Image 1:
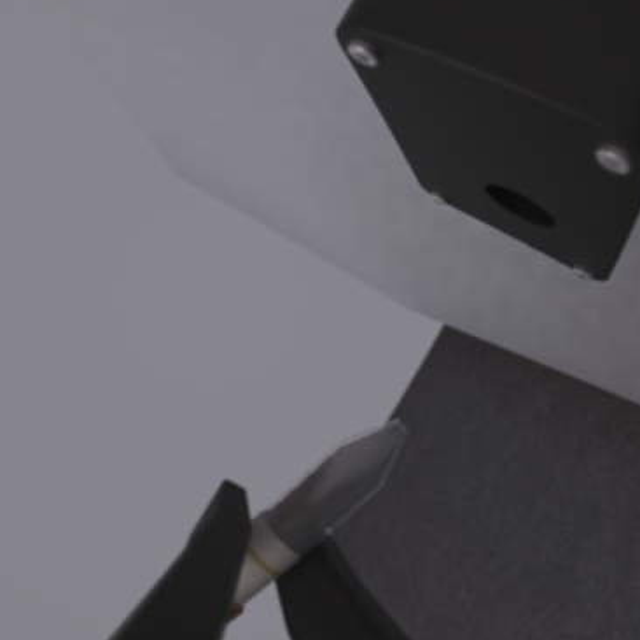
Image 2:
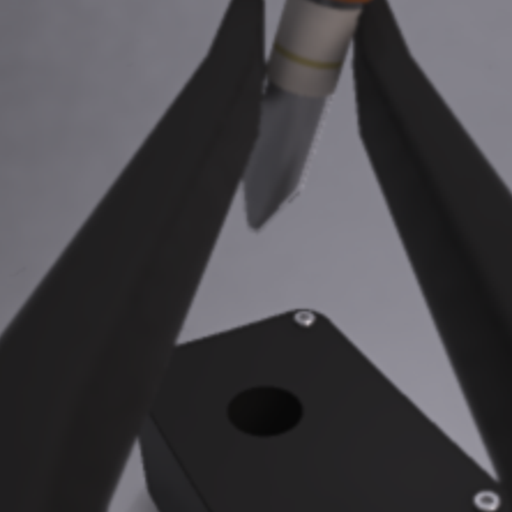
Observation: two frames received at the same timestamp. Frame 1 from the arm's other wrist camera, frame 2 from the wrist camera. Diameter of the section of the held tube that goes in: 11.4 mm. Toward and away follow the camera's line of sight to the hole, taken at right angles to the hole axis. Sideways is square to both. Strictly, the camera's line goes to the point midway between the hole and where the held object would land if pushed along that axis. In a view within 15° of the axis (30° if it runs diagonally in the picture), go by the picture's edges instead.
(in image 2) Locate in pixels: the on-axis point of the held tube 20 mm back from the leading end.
(284, 131)

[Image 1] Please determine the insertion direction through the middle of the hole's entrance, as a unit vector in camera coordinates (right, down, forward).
[0.49, -0.87, -0.08]

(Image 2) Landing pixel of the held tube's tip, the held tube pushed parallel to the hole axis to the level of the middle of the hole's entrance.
(261, 409)

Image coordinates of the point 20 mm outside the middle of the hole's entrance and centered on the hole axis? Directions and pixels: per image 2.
(261, 337)

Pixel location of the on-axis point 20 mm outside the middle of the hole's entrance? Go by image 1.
(469, 302)

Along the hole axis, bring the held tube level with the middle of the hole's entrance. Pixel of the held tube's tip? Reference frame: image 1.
(522, 208)

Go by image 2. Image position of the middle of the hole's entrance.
(265, 410)

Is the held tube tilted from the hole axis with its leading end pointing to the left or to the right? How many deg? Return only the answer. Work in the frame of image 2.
16.0° left

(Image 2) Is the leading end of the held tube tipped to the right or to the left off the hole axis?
left

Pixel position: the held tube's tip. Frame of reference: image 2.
(253, 228)

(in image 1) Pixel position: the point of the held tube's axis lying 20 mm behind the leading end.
(321, 499)

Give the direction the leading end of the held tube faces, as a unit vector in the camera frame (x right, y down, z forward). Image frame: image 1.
[0.71, -0.70, -0.08]

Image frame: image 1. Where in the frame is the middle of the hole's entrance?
(520, 206)

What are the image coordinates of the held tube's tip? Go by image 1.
(402, 424)
